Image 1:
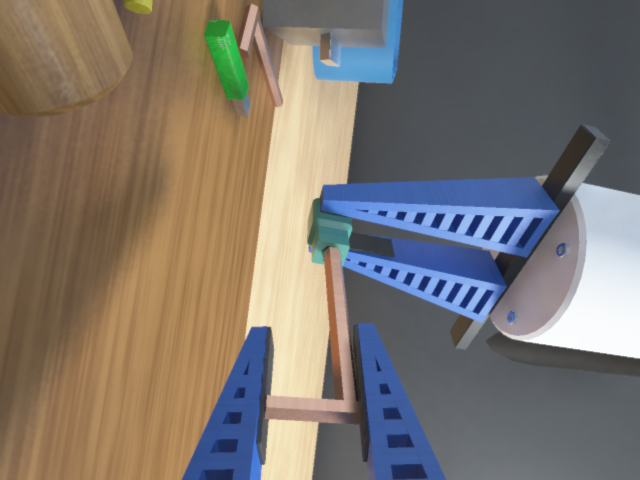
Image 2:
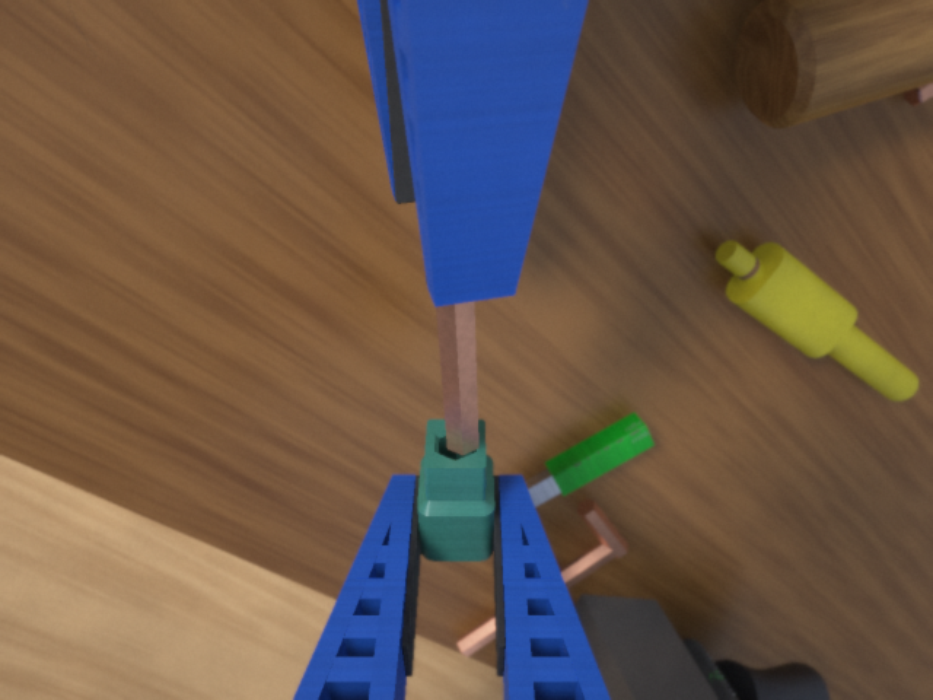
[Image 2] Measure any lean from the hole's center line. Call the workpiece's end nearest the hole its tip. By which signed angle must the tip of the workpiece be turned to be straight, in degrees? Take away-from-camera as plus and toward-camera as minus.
-2°
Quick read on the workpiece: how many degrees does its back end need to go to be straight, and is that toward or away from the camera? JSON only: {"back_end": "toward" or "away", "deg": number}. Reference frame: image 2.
{"back_end": "away", "deg": 2}
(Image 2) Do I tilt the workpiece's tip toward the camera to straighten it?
Yes.
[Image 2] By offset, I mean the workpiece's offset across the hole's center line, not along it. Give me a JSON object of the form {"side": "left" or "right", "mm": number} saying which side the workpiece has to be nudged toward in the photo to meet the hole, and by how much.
{"side": "left", "mm": 1}
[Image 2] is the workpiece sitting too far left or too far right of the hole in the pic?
too far right
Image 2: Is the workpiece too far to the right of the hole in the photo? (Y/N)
Y
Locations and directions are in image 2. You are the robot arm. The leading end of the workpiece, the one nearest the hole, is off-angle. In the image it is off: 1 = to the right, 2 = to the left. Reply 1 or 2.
1
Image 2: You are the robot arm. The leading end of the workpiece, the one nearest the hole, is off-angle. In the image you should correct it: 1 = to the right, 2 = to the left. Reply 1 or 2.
2
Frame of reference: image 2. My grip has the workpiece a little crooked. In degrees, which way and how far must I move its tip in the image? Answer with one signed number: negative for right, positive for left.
2°
